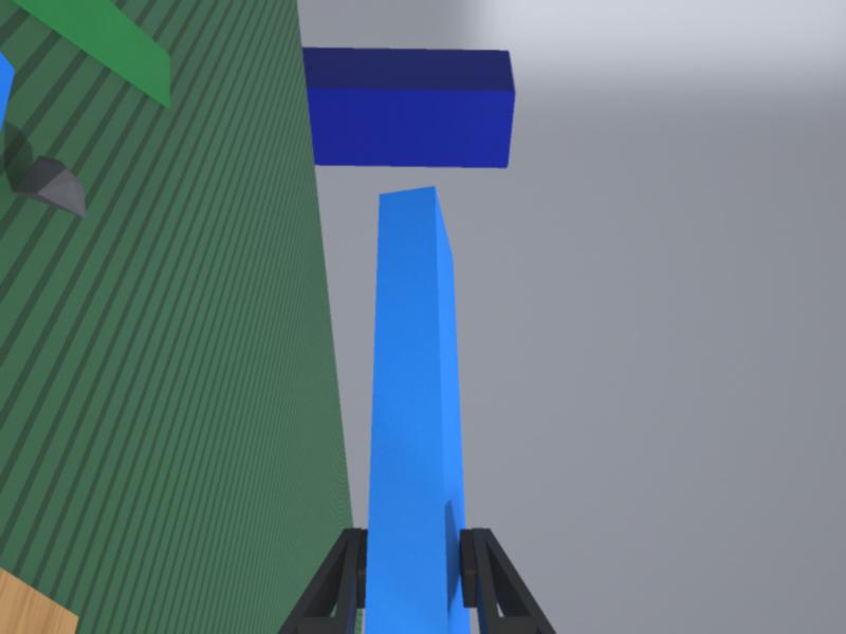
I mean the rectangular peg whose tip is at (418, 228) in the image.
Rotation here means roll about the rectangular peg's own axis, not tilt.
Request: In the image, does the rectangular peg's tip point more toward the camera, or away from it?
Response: Away

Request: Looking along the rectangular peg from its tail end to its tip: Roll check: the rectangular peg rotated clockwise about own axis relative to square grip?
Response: No

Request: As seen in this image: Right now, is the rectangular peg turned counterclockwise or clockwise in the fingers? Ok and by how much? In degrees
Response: 11° counterclockwise

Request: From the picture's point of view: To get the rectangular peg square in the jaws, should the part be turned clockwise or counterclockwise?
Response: Clockwise
